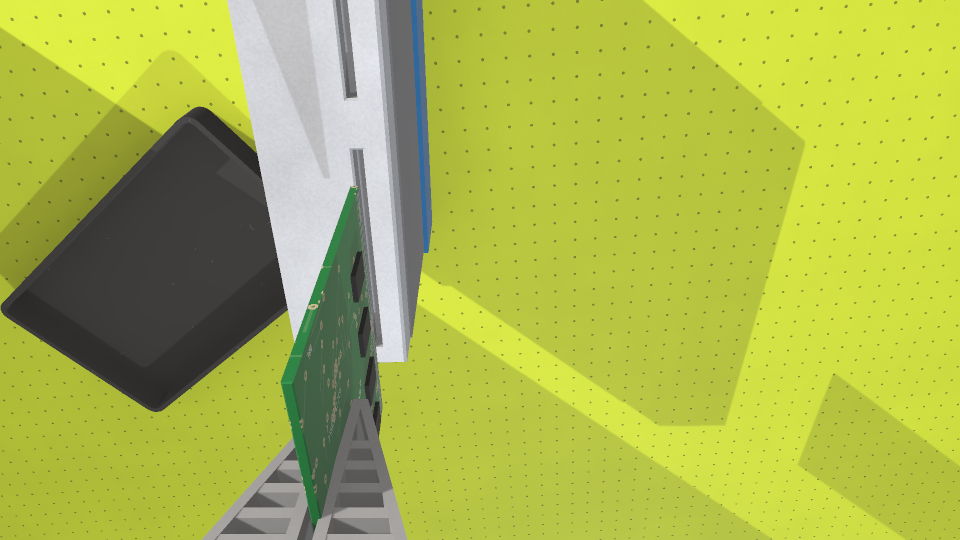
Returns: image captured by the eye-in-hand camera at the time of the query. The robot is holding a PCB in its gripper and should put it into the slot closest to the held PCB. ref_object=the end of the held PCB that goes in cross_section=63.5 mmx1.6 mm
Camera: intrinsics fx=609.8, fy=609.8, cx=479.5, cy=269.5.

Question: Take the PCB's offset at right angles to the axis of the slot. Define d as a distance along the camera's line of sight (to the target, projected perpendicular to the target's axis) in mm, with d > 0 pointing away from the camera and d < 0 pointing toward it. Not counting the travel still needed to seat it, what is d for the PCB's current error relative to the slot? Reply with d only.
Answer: -5

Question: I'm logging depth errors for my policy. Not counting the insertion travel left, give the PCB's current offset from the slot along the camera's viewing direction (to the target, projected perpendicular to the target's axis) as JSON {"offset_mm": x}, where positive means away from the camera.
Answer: {"offset_mm": -5}

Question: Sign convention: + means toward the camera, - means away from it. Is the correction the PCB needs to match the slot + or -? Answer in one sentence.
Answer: The correction is -.

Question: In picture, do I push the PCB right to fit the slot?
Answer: No
